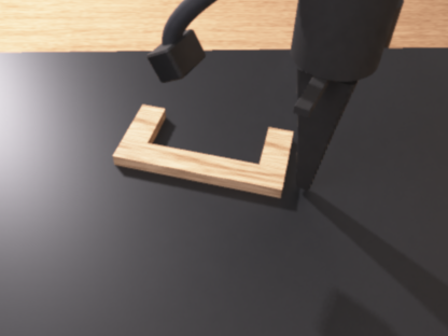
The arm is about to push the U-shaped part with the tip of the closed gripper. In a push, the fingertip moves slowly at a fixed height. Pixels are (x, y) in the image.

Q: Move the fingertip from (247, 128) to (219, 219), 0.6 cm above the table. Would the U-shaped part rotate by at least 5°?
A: Yes
